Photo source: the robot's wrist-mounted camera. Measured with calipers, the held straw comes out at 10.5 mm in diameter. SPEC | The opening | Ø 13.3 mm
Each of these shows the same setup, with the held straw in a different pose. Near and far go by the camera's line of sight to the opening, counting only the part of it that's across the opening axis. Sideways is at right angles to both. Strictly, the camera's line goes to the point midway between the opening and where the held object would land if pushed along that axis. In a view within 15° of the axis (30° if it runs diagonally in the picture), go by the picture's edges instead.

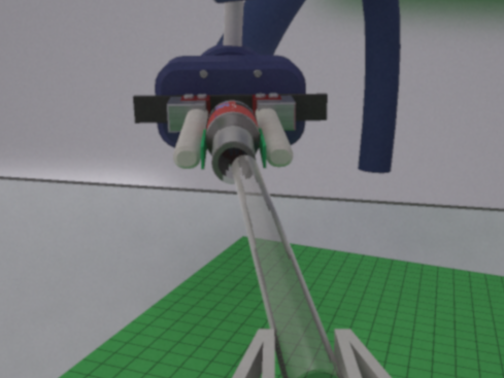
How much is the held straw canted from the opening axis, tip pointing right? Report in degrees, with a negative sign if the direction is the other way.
-3
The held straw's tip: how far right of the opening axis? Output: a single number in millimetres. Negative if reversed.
4
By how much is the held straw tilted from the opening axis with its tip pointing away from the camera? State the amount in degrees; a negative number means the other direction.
0

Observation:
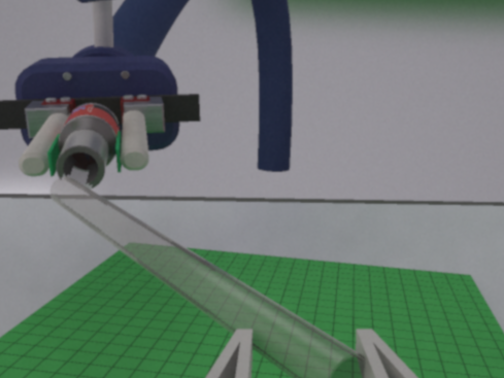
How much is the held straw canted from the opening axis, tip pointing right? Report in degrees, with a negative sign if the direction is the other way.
-23
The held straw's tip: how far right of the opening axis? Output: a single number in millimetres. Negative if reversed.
-3
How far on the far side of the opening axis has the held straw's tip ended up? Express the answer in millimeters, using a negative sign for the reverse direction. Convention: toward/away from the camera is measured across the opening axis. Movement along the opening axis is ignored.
4
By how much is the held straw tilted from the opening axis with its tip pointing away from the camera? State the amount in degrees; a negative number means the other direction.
11

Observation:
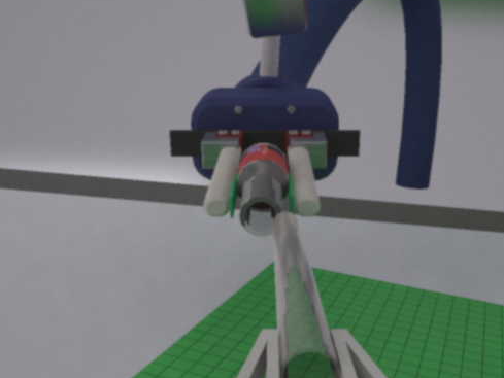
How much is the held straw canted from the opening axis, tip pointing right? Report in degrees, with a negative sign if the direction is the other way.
0
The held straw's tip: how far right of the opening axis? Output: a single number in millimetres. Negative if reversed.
10
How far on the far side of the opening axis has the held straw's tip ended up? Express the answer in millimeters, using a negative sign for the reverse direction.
0
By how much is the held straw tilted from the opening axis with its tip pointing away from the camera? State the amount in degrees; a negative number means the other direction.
11

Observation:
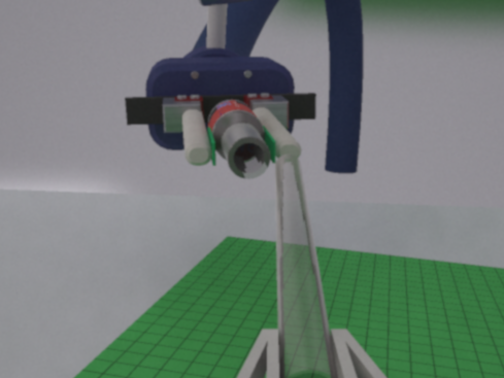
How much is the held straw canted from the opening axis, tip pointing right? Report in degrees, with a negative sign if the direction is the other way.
8
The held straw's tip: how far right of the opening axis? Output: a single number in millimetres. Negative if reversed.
12

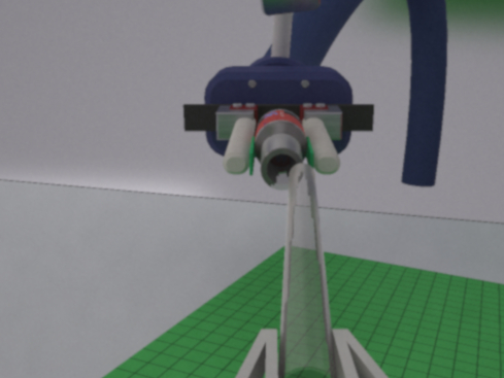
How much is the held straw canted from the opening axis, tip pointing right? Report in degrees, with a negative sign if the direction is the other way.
2
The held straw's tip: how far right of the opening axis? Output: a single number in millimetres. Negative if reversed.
8
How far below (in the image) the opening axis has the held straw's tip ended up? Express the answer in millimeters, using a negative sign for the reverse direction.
0
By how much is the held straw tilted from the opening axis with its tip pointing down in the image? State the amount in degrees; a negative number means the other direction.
0

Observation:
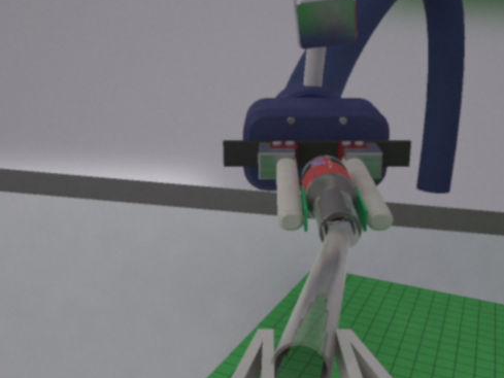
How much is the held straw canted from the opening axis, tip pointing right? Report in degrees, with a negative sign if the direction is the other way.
5
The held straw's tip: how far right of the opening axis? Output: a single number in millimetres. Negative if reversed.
-2
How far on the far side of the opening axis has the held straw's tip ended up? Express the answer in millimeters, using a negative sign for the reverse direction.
-2
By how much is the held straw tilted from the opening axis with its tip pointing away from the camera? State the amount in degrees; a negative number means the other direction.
16

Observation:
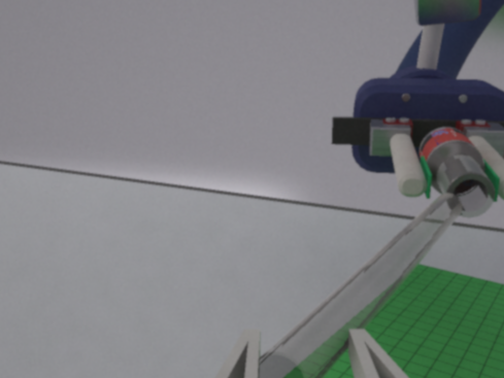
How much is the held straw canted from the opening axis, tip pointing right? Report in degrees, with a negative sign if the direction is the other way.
14
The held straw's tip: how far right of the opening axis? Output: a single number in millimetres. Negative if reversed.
-9
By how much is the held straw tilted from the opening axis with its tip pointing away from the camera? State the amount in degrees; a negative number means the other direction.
13

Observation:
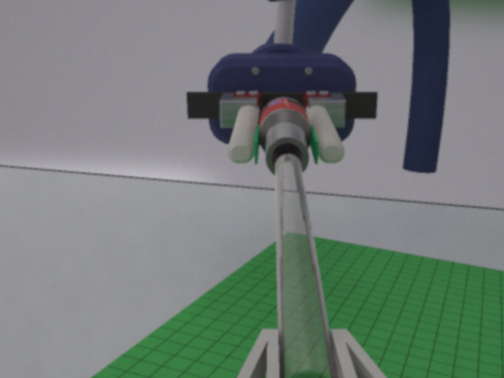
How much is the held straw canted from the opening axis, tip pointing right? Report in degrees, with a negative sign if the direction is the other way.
0
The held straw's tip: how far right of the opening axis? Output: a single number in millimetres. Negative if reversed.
0
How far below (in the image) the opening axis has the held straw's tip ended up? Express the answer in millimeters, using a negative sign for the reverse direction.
0
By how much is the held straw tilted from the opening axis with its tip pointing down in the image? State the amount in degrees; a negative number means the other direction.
0
